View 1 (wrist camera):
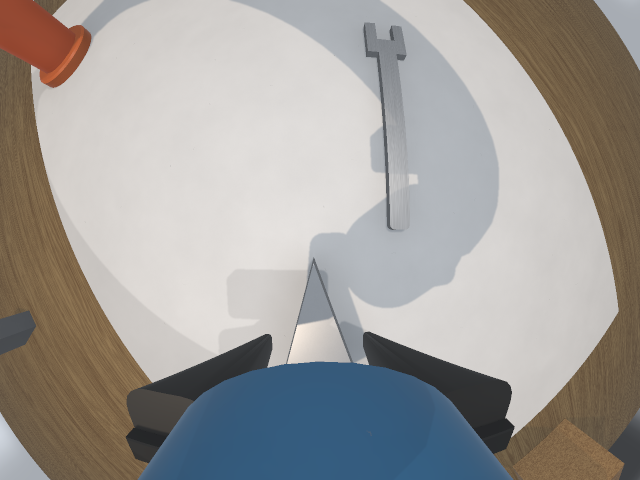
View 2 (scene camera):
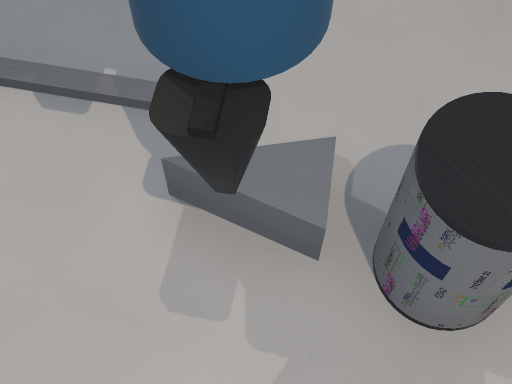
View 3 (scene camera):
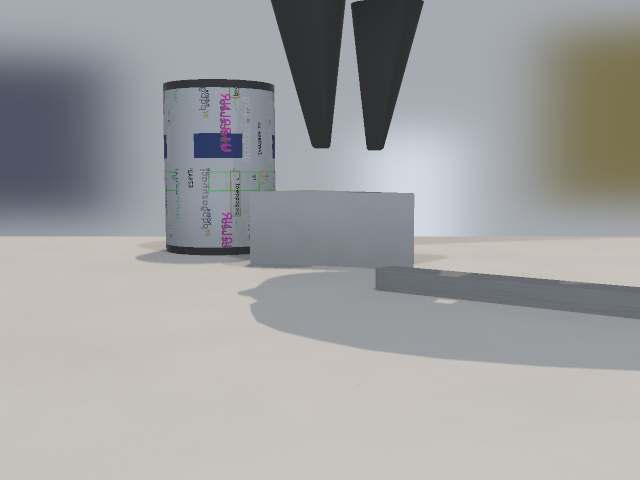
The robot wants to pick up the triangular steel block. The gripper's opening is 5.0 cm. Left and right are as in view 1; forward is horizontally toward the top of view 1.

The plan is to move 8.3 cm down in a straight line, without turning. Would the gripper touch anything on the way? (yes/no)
yes
